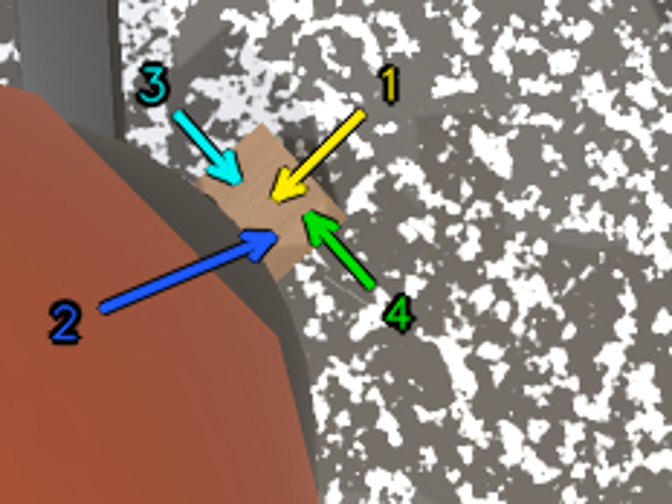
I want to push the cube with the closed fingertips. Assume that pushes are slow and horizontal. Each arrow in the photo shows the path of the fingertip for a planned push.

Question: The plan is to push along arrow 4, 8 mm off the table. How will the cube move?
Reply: It slides, and turns counterclockwise by about 20° (seen from above).
